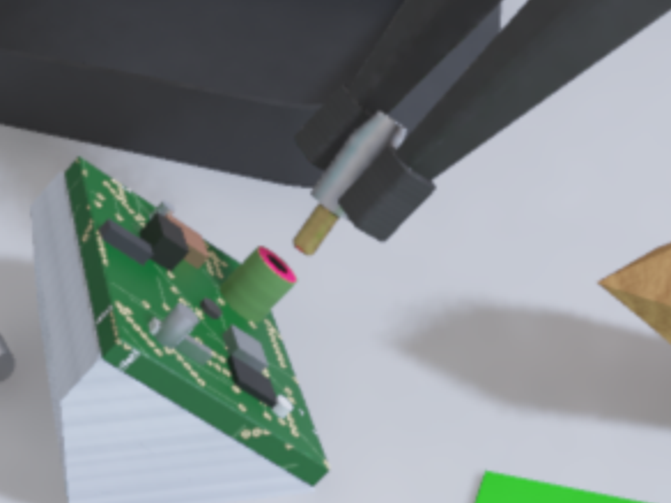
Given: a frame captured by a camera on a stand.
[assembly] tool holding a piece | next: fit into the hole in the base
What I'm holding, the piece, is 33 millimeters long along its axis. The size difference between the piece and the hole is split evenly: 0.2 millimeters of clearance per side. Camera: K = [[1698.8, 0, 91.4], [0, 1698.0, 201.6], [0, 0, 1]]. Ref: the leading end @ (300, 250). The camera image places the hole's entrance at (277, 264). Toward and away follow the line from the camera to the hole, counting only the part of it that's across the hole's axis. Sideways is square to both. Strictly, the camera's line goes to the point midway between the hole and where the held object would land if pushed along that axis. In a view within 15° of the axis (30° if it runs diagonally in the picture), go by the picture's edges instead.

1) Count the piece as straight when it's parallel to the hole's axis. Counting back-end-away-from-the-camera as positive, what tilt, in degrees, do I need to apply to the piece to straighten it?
-8 degrees

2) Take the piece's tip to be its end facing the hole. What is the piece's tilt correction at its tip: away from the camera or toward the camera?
The tip needs 8° away from the camera.

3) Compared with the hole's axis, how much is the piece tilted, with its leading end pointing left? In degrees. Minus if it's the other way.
-8

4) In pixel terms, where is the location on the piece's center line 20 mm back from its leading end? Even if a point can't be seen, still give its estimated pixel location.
(356, 172)

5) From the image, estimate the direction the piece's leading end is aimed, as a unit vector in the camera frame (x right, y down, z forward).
[-0.55, 0.82, 0.18]

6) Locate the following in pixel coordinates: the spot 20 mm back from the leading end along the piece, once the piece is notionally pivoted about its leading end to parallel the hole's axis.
(365, 182)

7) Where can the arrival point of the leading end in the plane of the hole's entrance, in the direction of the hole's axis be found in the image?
(281, 271)
